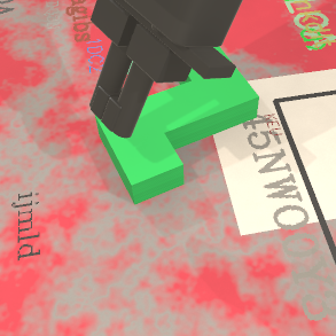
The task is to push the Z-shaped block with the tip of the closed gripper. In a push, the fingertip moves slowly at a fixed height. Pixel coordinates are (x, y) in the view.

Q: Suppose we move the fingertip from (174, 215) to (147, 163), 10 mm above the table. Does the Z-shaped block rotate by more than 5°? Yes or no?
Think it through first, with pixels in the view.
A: In the view, it goes mostly up.
The center of mass is at (178, 116).
The push's line passes left of the center of mass.
Pushing up, left of the center of mass, turns it clockwise.
Answer: Yes
